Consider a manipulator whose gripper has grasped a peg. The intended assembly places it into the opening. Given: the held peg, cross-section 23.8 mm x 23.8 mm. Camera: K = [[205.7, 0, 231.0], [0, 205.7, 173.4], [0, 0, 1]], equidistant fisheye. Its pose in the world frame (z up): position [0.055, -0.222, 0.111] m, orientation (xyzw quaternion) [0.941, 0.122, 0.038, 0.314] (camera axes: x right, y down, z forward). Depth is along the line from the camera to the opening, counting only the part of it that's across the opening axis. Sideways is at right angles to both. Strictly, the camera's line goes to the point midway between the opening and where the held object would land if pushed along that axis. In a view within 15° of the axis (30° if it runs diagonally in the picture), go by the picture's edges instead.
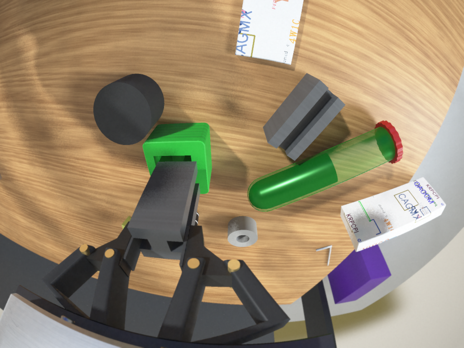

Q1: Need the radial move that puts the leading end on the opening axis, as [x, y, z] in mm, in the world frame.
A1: [-4.9, -3.2, 0.0]

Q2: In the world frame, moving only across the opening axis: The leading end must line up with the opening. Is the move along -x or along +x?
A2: -x

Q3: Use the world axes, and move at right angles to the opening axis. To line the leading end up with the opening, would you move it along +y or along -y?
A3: -y

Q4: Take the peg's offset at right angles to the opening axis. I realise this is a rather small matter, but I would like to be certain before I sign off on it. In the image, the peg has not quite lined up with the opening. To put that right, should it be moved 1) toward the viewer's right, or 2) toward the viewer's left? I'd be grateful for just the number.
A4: 2

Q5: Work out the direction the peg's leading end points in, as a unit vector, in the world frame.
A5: [0.00, 0.00, -1.00]

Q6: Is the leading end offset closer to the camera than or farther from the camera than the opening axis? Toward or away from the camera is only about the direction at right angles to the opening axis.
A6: Closer

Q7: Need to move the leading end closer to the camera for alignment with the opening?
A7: No

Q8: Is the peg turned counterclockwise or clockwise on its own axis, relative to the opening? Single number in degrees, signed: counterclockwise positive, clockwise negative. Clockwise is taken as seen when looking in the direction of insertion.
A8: 0.0

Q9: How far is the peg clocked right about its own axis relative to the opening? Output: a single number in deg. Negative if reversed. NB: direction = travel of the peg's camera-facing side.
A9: 0.0

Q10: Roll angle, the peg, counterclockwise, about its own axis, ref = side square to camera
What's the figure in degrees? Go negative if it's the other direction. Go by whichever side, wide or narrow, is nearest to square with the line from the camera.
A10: 23.0

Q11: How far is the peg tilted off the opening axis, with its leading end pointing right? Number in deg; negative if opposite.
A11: 0.1

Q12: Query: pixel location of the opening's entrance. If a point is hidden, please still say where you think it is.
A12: (174, 171)

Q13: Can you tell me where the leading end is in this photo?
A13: (179, 177)

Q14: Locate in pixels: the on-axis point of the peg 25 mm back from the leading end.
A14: (170, 206)

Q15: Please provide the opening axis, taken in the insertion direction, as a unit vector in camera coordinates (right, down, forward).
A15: [0.00, -0.60, 0.80]

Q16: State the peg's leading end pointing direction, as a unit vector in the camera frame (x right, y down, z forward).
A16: [0.00, -0.60, 0.80]

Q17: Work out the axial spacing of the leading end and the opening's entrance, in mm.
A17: 8.7

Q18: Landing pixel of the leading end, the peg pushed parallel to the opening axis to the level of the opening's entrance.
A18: (182, 169)

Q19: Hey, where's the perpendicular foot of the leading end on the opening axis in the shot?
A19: (171, 179)
